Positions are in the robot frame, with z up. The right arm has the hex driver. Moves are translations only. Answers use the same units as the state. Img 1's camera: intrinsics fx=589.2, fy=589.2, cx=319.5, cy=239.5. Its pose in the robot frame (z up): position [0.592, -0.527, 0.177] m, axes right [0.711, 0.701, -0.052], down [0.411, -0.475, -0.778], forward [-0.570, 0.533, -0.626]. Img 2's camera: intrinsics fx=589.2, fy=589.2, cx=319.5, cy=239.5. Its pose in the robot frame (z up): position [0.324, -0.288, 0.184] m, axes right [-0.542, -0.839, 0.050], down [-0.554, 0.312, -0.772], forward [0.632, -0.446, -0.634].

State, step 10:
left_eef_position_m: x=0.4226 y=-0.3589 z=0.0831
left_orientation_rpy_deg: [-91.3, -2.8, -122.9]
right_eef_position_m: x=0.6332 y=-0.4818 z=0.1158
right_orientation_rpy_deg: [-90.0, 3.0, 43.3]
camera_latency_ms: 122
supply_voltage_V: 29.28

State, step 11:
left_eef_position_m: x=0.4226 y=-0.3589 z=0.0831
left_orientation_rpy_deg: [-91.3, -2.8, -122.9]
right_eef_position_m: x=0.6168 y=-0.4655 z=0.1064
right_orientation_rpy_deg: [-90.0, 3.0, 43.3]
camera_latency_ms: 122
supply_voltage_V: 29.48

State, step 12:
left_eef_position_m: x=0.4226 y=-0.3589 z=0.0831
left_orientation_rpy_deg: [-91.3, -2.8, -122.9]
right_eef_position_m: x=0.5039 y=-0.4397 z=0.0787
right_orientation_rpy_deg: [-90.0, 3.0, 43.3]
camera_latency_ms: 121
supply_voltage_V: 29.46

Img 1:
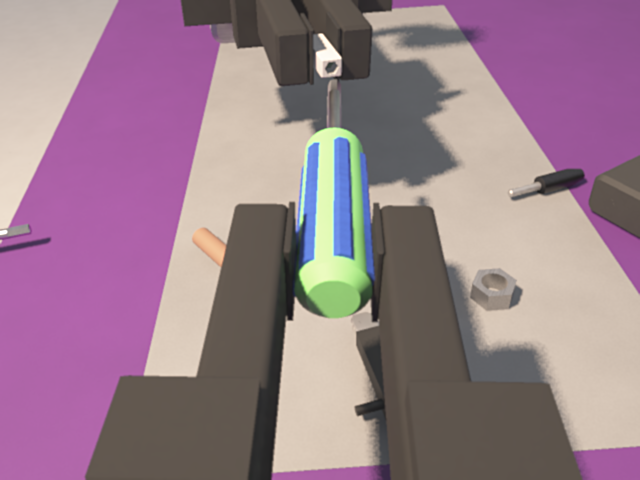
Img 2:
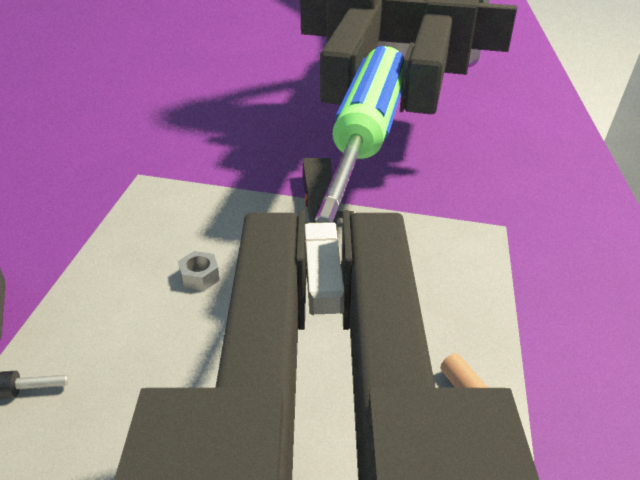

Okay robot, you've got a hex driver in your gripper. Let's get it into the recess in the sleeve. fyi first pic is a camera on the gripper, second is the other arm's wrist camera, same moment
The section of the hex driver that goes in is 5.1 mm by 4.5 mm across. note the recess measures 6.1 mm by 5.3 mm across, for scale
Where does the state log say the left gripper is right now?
x=0.4226 y=-0.3589 z=0.0831

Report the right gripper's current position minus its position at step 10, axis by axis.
x=-0.1293 y=0.0421 z=-0.0371

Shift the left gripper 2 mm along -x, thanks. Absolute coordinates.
x=0.4206 y=-0.3589 z=0.0831

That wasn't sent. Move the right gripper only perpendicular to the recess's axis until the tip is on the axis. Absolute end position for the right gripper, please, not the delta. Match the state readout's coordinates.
x=0.5048 y=-0.4383 z=0.0815
